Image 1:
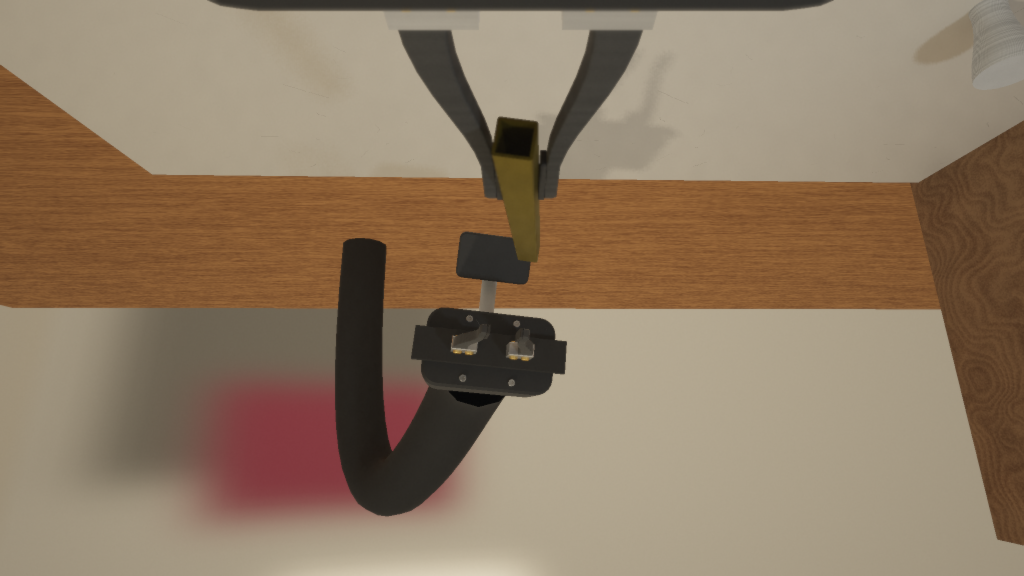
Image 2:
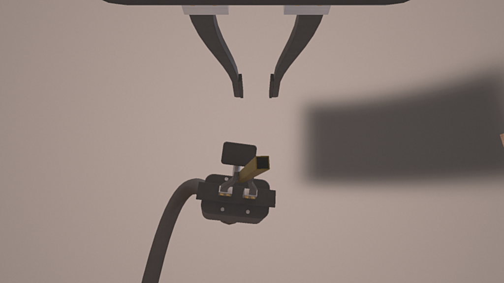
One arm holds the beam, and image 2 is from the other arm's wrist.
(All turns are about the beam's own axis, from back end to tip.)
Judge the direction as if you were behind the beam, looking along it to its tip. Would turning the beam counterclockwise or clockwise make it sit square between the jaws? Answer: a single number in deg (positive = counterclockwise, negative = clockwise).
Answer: +9
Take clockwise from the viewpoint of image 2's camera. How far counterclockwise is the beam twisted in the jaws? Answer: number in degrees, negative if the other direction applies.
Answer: +9
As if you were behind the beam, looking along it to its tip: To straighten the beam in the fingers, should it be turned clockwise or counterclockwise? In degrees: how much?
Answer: Counterclockwise, 9 degrees
